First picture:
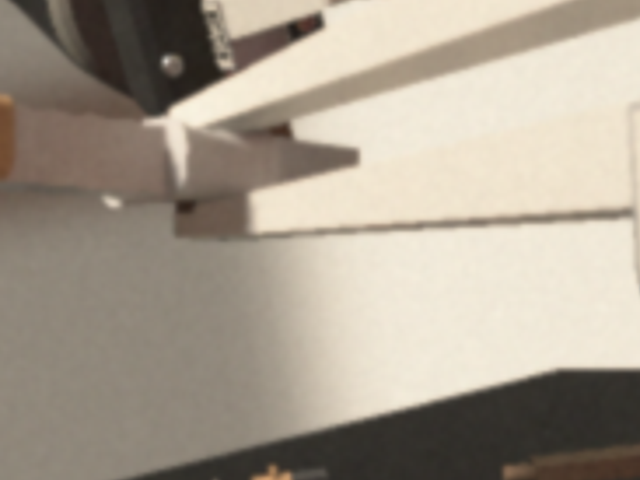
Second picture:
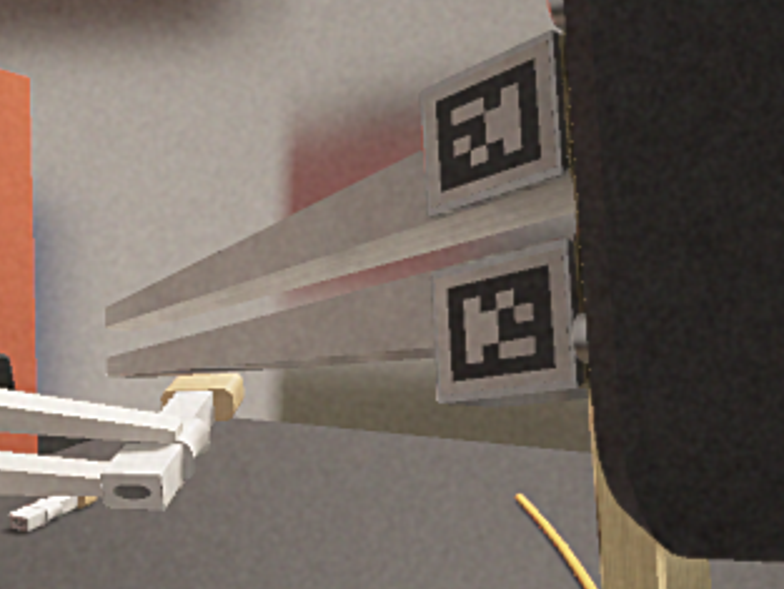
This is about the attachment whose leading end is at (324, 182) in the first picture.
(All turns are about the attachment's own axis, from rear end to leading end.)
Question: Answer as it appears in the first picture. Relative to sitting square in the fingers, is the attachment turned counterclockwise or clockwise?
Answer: Clockwise
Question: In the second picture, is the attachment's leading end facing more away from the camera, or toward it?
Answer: Toward
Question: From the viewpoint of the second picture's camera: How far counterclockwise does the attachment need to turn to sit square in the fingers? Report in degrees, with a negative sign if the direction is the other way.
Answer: -5
